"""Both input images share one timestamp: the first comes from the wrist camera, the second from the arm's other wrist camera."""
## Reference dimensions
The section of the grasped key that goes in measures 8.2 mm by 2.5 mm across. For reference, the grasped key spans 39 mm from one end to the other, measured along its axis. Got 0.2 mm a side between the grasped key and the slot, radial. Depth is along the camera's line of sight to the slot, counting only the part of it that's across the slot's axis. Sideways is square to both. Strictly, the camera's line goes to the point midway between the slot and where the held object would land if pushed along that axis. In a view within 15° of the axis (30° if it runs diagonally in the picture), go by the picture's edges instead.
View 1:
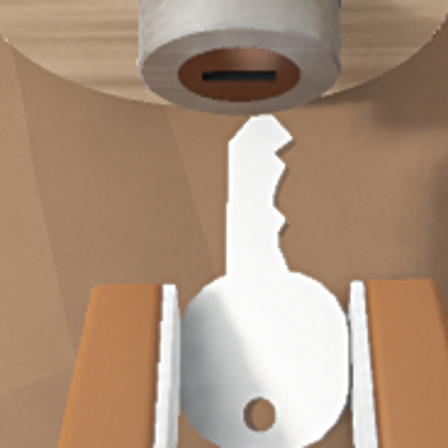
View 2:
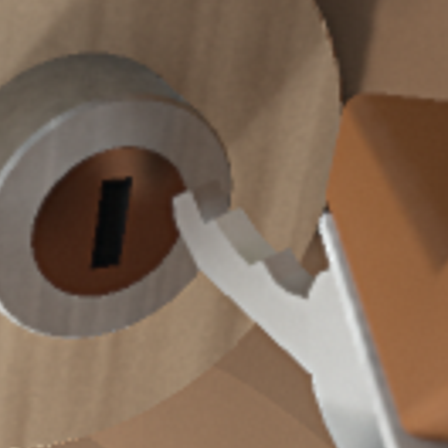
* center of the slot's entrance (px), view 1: [239, 76]
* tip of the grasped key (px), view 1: [264, 119]
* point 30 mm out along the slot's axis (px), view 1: [237, 333]
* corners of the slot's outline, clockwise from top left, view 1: [201, 70], [276, 70], [276, 80], [202, 81]
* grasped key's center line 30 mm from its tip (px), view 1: [264, 370]
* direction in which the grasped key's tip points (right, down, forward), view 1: [0.01, -1.00, 0.10]
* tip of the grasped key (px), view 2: [187, 204]
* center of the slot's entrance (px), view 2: [110, 223]
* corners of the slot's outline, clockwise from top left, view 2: [101, 179], [132, 176], [119, 265], [89, 269]
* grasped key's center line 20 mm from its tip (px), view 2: [339, 339]
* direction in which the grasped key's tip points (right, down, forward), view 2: [-0.48, -0.45, 0.75]
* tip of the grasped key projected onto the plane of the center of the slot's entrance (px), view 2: [169, 186]
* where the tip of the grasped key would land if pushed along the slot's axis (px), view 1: [264, 94]
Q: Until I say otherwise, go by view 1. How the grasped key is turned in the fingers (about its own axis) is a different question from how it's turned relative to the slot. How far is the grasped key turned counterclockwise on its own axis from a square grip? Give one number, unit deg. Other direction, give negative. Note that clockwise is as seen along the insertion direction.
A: 16
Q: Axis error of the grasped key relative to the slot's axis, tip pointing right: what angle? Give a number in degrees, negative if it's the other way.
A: 0
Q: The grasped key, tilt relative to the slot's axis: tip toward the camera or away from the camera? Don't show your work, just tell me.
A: toward
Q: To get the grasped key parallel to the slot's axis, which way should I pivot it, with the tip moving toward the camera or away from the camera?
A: away
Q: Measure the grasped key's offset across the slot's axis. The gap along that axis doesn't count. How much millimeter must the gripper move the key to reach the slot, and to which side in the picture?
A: 3 mm to the left
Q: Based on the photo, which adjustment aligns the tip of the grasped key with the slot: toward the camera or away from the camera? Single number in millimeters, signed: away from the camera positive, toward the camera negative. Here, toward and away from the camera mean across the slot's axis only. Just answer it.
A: -5
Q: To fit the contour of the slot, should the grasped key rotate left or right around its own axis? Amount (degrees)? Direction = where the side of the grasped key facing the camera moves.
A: right, 16°
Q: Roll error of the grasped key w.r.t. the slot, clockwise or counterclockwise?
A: counterclockwise
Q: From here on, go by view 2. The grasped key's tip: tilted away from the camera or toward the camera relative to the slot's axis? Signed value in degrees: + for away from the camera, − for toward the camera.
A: -3
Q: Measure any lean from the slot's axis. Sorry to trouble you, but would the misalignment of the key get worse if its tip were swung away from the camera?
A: No
